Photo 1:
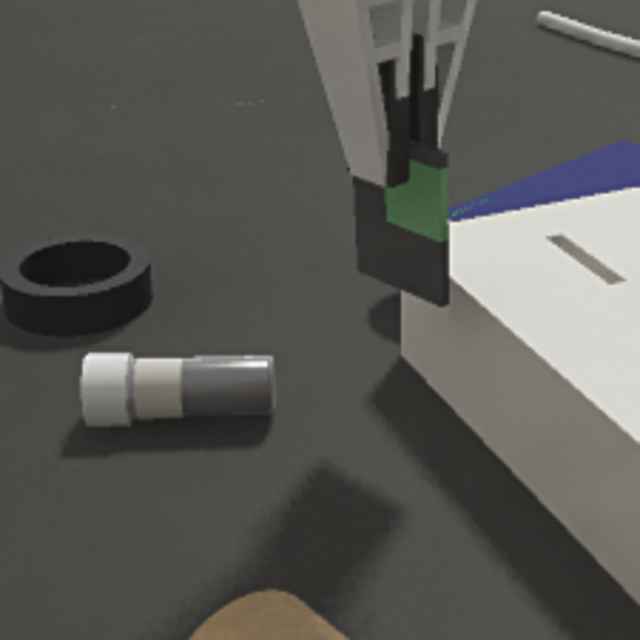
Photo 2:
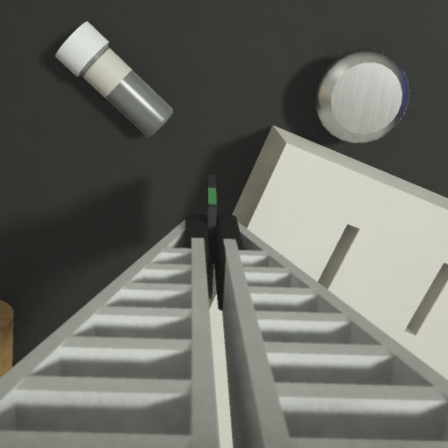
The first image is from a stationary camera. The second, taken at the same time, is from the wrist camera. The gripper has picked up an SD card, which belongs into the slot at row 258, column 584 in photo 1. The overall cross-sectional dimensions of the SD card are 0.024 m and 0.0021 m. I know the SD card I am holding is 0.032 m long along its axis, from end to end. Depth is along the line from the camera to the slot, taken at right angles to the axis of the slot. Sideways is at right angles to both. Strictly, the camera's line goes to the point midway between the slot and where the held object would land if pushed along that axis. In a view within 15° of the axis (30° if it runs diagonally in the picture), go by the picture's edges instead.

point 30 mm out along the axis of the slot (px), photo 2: (361, 309)
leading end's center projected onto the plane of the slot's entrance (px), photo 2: (209, 212)
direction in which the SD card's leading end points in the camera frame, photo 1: [0.02, 0.89, 0.46]
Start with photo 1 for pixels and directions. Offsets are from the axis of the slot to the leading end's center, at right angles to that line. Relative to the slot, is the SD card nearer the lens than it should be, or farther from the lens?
Nearer
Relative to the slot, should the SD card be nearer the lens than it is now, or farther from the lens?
Farther
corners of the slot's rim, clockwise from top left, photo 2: (347, 224), (359, 229), (322, 300), (310, 296)
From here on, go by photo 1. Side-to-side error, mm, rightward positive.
-37.3 mm
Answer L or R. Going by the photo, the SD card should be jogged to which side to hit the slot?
R
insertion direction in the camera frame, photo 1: [-0.01, 0.90, 0.44]
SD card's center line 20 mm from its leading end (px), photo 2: (210, 237)
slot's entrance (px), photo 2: (334, 263)
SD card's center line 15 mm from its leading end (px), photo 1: (400, 219)
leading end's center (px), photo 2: (210, 213)
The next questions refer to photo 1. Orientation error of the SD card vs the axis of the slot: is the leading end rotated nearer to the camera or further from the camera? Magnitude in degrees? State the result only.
1 degree further
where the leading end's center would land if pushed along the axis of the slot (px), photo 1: (402, 294)
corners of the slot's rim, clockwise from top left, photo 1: (545, 237), (561, 233), (626, 280), (609, 284)
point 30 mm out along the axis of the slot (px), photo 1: (593, 123)
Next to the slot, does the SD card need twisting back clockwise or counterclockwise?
clockwise
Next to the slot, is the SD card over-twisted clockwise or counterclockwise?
counterclockwise
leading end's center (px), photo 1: (402, 288)
